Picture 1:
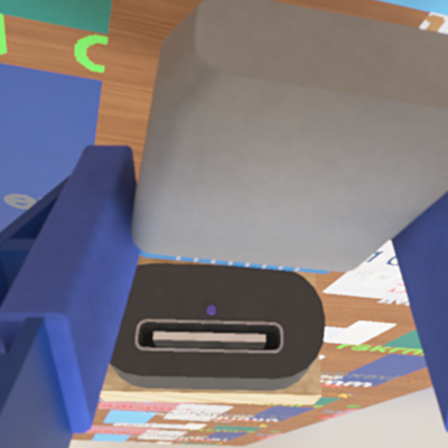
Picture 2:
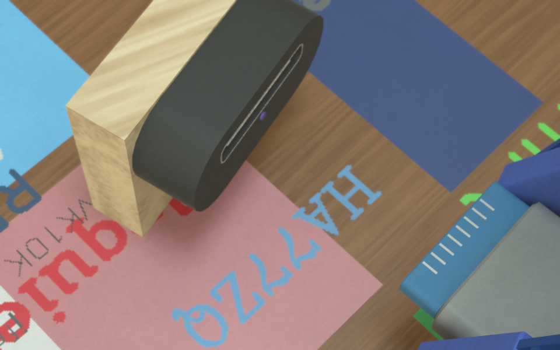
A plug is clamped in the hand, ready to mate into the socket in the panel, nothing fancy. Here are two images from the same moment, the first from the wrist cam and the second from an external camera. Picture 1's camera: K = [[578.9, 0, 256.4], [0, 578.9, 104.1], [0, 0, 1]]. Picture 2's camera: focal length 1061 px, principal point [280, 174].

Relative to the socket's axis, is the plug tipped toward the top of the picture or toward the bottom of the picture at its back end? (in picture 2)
Down
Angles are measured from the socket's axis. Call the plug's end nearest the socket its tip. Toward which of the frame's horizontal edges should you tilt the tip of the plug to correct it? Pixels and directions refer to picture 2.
Toward the bottom edge
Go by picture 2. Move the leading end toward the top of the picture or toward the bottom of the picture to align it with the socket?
Up
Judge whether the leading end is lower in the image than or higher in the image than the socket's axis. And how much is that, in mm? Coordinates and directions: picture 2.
Lower, 5.0 mm
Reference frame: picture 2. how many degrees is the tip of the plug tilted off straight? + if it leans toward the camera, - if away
-5.0°
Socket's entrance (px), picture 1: [209, 336]
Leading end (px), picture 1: [237, 250]
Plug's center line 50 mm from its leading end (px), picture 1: [357, 54]
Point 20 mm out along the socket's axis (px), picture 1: [209, 310]
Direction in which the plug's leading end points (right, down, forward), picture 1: [-0.24, 0.55, 0.80]
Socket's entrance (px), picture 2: [262, 102]
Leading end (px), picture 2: [447, 233]
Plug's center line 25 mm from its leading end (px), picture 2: [548, 314]
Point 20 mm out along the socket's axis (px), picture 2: [344, 147]
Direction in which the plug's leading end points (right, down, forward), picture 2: [-0.74, -0.61, 0.28]
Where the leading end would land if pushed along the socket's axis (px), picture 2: [250, 123]
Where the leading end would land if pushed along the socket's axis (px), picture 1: [231, 327]
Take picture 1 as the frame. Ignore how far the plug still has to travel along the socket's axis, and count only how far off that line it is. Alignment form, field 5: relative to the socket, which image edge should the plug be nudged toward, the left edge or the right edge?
Left edge
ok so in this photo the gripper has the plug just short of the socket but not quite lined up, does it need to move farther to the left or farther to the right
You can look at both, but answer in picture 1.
farther to the left
